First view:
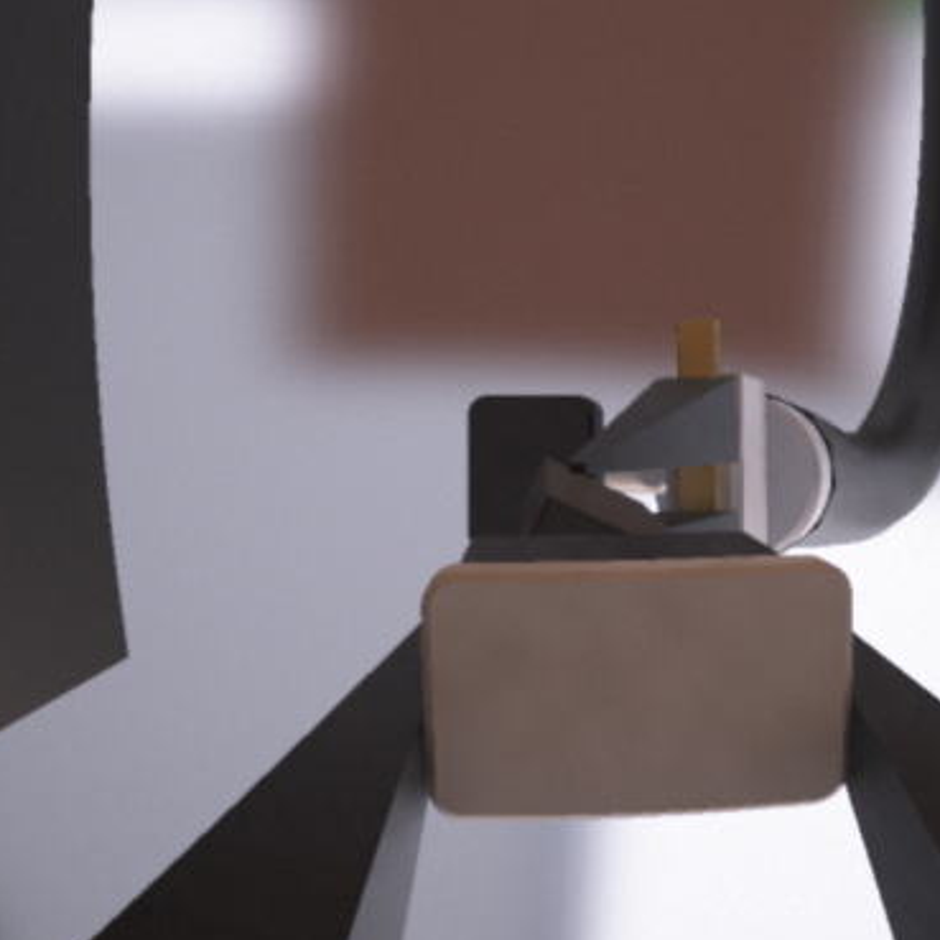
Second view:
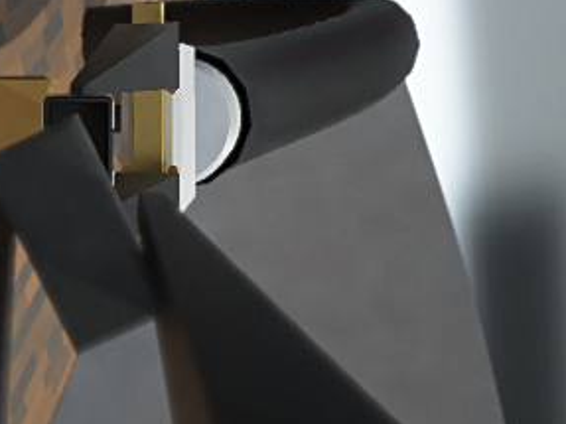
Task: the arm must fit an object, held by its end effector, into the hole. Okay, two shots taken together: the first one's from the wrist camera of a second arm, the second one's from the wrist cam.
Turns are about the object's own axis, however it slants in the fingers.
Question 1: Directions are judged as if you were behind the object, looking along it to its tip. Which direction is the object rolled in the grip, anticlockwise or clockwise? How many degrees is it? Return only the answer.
26° anticlockwise
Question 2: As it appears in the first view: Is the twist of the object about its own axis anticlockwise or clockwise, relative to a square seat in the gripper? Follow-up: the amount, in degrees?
26° clockwise
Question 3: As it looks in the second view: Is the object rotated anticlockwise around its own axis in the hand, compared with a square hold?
yes
